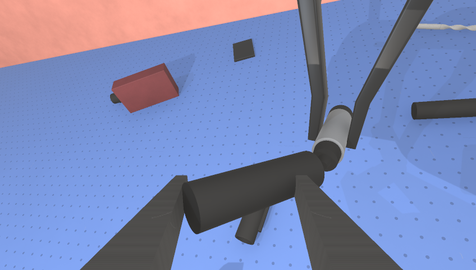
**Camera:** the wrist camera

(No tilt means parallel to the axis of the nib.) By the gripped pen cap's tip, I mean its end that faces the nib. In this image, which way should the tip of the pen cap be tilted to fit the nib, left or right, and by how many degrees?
Left, 32 degrees
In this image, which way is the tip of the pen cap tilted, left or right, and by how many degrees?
Right, 32 degrees
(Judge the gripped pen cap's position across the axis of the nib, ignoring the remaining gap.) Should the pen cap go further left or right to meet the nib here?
right
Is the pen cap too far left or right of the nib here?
left
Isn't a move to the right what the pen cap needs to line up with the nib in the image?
Yes
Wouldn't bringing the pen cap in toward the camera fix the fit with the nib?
Yes
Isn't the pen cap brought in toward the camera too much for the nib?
No
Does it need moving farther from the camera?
No.
